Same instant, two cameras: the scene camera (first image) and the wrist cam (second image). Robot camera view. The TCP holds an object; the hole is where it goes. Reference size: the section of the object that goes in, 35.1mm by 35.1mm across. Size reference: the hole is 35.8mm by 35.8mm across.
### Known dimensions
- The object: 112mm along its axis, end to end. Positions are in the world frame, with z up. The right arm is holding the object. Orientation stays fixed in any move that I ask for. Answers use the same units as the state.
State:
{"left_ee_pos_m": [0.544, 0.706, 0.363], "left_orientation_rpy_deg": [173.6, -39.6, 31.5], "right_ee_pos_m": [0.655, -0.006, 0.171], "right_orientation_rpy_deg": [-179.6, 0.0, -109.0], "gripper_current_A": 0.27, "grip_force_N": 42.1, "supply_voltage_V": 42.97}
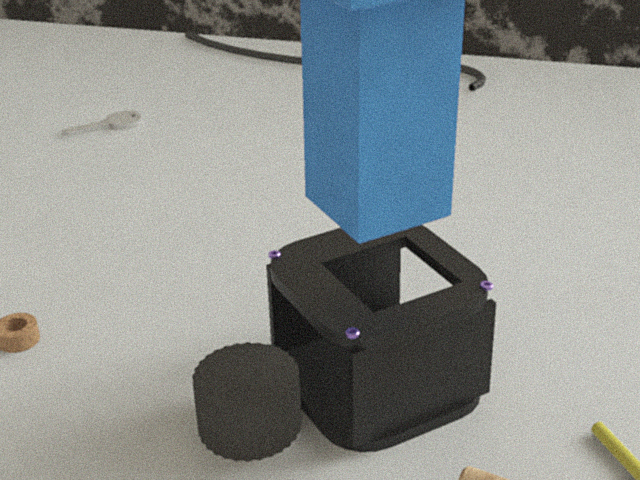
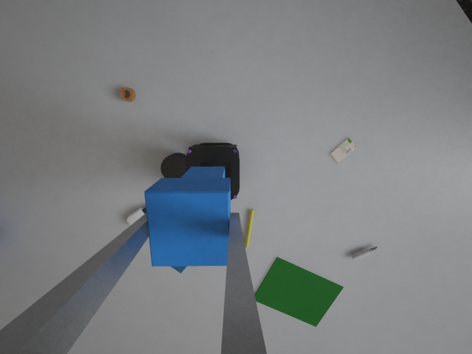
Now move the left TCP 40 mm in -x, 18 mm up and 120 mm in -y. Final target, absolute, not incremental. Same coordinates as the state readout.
[0.504, 0.586, 0.381]
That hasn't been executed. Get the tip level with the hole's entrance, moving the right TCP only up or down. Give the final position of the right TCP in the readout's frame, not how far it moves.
[0.655, -0.006, 0.144]
